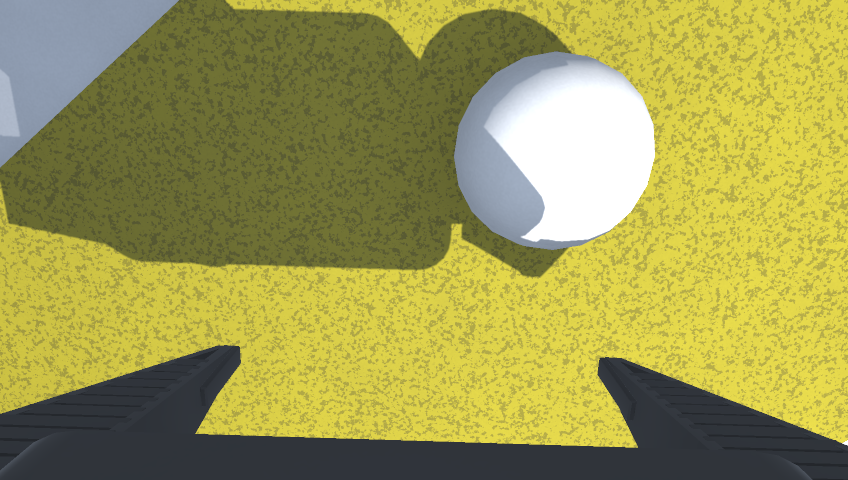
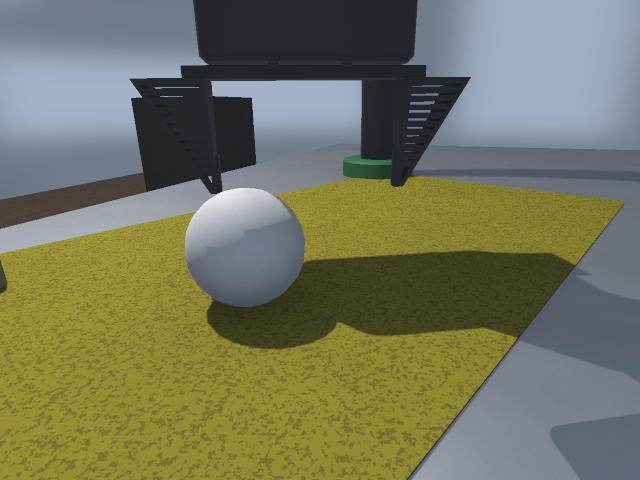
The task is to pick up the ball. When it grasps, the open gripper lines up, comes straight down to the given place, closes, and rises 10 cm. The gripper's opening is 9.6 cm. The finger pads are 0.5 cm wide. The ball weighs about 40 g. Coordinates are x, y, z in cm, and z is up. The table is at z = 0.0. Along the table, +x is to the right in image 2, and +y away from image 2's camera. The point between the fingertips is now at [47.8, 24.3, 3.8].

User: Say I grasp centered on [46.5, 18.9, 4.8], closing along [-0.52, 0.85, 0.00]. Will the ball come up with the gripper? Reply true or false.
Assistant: false
